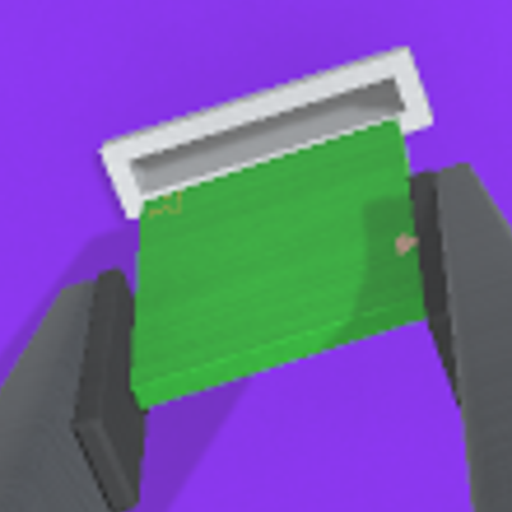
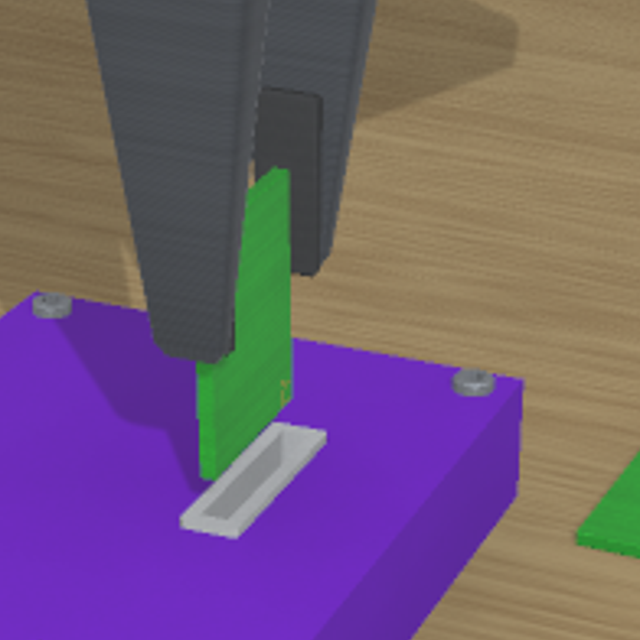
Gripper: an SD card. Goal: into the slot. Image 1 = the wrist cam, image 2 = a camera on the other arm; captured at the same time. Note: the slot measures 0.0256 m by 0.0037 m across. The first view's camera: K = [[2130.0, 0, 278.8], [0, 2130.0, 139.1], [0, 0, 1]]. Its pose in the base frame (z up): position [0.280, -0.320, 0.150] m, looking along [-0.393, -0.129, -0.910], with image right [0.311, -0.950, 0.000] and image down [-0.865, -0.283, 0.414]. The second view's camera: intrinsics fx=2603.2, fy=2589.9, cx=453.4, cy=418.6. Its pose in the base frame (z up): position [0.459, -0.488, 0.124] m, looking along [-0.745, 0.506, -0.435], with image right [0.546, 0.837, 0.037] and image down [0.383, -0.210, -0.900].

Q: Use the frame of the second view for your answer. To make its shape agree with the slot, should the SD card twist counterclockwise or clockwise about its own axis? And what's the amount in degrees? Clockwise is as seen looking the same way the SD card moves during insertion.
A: 0°
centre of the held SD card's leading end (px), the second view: (247, 437)
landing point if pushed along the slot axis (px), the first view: (272, 145)
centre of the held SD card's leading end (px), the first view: (272, 169)
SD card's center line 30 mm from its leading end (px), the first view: (283, 339)
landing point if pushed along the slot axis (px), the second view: (247, 472)
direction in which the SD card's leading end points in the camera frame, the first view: [-0.03, -0.42, 0.91]
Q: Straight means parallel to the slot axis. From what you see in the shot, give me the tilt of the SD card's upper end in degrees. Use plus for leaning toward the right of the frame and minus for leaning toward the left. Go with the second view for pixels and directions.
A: -2°
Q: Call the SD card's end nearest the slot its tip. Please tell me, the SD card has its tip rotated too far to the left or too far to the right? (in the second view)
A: Too far to the right.
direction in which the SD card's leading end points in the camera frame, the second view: [-0.01, 0.89, 0.45]
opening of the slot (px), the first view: (266, 136)
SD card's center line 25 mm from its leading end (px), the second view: (243, 255)
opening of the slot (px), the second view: (256, 473)
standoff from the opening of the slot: 4.9 mm
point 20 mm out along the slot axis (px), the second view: (256, 329)
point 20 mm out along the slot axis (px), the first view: (264, 236)
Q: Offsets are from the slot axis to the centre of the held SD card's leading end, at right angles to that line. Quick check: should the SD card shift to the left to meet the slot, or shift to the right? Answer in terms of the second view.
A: It should shift to the right.
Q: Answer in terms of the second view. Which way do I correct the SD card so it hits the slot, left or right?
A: right
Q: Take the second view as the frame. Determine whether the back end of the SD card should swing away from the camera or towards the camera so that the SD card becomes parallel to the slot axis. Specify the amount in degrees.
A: away, 1°
